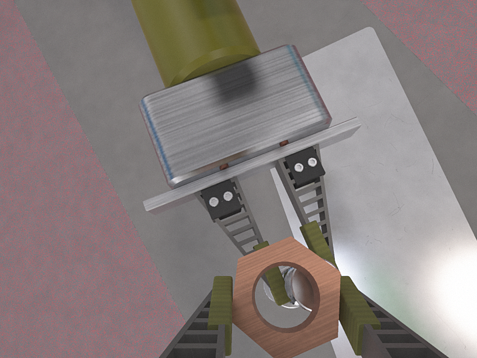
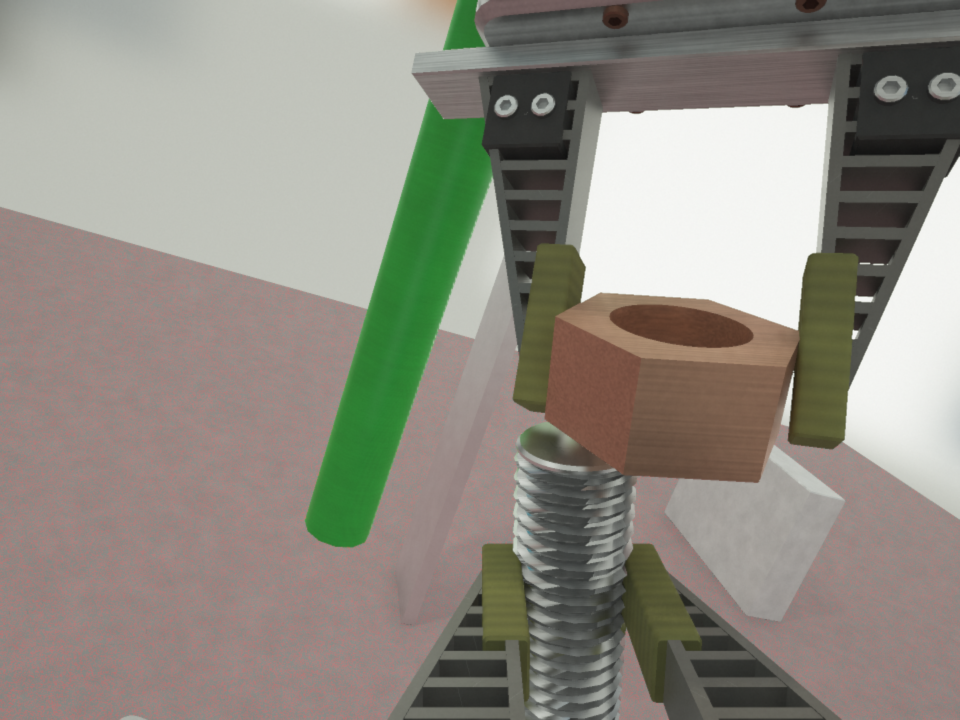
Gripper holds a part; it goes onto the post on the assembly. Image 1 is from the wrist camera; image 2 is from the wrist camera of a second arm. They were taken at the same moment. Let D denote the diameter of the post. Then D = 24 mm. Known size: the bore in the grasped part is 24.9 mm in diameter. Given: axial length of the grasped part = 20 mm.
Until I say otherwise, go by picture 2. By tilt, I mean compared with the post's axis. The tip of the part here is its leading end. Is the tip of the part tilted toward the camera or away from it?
away
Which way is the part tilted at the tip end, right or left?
Left
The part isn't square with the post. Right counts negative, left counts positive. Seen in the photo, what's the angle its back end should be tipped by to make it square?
4°
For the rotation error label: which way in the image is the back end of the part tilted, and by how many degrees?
Right, 4°
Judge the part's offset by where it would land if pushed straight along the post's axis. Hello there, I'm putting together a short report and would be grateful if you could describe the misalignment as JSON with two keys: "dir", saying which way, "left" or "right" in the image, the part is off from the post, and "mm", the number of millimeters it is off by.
{"dir": "right", "mm": 16}
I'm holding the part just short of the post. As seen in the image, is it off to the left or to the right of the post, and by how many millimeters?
To the right, 16 mm
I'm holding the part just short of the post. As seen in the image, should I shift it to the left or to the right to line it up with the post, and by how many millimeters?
To the left, 16 mm
